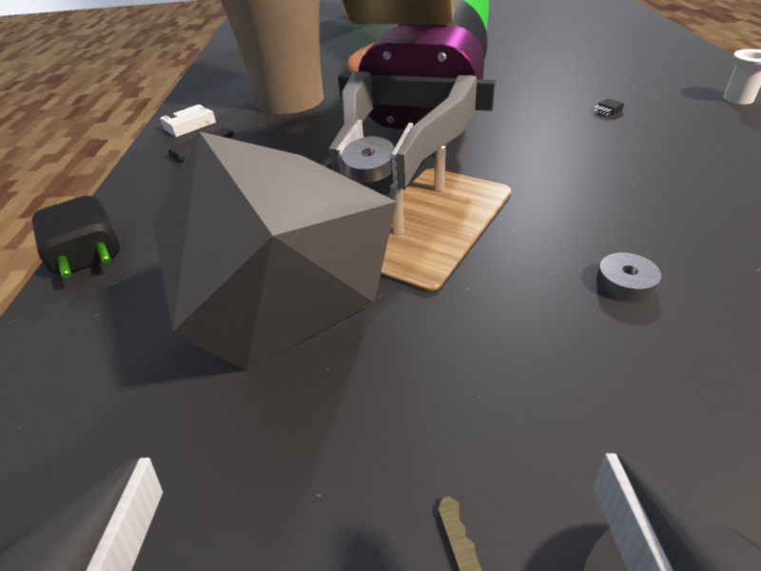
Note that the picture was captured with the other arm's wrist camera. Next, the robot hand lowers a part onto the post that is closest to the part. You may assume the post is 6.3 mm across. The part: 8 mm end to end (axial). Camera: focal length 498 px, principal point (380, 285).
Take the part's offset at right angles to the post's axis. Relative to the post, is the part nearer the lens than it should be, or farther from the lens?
Farther

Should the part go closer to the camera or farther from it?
Closer

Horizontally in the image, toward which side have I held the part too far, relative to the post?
The left.

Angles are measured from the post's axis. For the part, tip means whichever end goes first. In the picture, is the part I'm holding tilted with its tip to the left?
No

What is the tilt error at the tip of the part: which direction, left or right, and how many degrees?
Right, 3°

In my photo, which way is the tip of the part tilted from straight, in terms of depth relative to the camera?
Away from the camera

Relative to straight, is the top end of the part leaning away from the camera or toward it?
It leans 9 degrees toward the camera.

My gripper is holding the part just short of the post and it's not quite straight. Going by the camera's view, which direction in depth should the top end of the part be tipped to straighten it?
Away from the camera
